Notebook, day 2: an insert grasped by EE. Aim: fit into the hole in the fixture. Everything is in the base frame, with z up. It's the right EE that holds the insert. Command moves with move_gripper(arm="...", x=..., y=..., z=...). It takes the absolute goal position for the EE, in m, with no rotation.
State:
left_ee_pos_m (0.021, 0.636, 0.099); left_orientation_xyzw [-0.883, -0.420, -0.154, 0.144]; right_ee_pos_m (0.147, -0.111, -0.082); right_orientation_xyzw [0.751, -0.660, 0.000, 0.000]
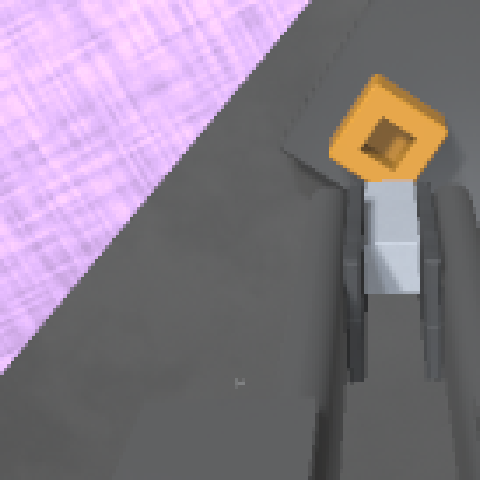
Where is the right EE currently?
(0.147, -0.111, -0.082)
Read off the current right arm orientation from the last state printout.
[0.751, -0.660, 0.000, 0.000]
